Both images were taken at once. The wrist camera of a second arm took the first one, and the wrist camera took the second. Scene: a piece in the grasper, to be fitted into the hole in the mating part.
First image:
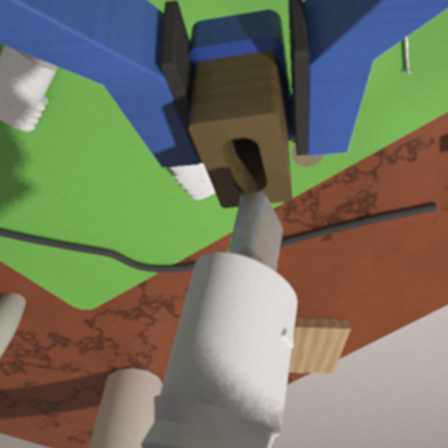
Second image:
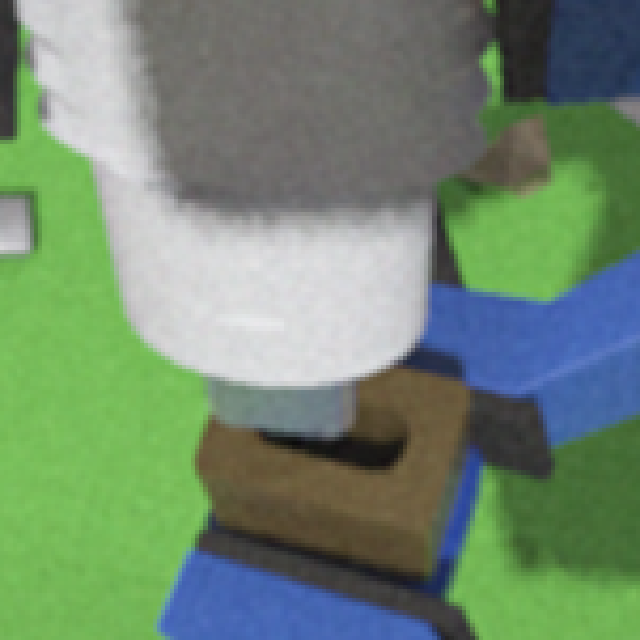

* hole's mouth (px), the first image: (246, 167)
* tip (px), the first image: (262, 212)
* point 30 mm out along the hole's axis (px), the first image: (245, 317)
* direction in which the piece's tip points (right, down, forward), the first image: [0.14, -0.86, 0.49]
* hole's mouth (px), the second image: (331, 427)
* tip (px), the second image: (282, 408)
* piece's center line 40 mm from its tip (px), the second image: (256, 80)
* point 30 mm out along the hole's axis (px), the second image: (304, 278)
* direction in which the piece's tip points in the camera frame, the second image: [0.03, 0.47, 0.88]
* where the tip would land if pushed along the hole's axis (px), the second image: (291, 443)
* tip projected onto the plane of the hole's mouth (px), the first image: (262, 176)
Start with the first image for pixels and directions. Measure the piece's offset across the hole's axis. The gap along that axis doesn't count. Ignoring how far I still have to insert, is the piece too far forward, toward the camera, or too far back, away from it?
It's too far back.
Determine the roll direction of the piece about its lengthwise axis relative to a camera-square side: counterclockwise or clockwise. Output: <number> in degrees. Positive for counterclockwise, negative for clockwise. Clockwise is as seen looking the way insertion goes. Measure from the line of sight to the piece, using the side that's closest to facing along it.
25
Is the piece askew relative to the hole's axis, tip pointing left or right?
right
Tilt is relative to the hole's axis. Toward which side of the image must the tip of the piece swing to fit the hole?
Left
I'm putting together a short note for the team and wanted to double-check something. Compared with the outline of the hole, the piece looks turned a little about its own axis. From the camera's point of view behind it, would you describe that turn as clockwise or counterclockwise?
Counterclockwise
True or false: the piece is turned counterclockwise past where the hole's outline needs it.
True
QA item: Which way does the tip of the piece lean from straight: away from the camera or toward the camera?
The tip leans 2° toward the camera.
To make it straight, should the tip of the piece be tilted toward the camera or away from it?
The tip should be tilted 2° away from the camera.
